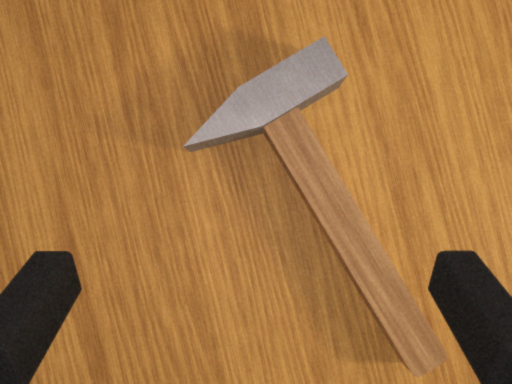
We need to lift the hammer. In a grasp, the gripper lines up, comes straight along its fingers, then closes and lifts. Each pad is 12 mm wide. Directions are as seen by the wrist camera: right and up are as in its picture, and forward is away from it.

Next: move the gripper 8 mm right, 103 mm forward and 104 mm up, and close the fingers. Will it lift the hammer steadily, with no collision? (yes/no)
no
